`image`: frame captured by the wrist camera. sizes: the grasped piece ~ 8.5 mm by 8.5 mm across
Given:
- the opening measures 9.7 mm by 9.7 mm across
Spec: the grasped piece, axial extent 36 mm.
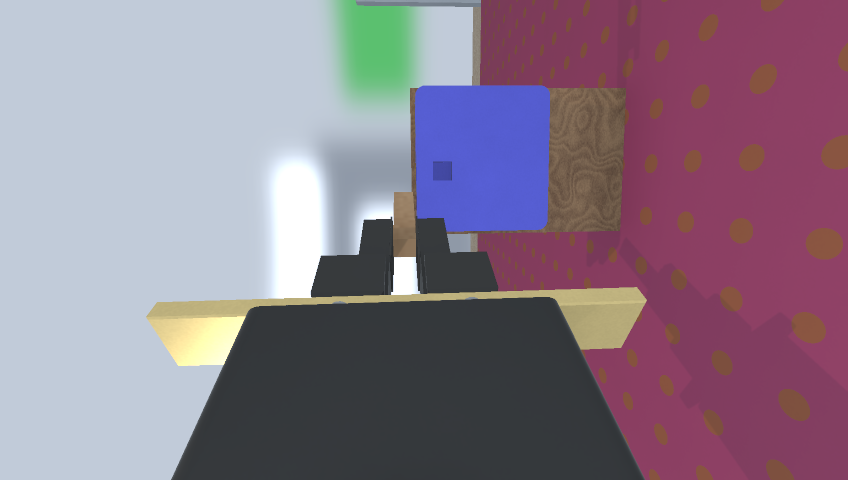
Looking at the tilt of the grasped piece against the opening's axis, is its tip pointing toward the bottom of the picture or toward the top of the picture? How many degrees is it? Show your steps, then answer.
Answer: Tip at (403, 200)
30 mm back along its center line: (404, 239)
If it were straight, that would be at (402, 199)
The difference has a component of 40.0 px toward the bottom of the picture
At about 2.65 px/mm, that's 40.0 / 2.65 = 15.1 mm
Its tail end leans asin(15.1 / 30) = 30° that way, so its tip points toward the top of the picture
Answer: up, 30 degrees
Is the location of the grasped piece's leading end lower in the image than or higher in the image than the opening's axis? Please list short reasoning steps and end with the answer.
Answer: Tip at (403, 200), opening at (442, 171)
Gap along the axis ≈ 20.6 mm
Pushed straight in, it lands at (404, 200)
Its miss has a component of 29.8 px toward the bottom of the picture
Scale that way ≈ 1.98 px/mm
Offset = 29.8 / 1.98 = 15.1 mm
Answer: lower
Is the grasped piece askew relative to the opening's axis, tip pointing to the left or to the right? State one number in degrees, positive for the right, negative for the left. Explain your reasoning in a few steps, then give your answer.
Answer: Tip at (403, 200)
30 mm back along its center line: (404, 239)
If it were straight, that would be at (402, 199)
The difference has a component of 1.3 px to the right
At about 2.65 px/mm, that's 1.3 / 2.65 = 0.5 mm
Its tail end leans asin(0.5 / 30) = 1° that way, so its tip points to the left
Answer: -1
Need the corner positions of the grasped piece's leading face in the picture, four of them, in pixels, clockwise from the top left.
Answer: (393, 192), (412, 191), (413, 208), (394, 208)
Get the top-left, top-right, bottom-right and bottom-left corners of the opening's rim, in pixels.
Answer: (432, 161), (451, 161), (451, 180), (433, 180)
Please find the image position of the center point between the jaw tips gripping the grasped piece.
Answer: (404, 233)
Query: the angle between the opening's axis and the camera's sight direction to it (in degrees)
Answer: 8 degrees
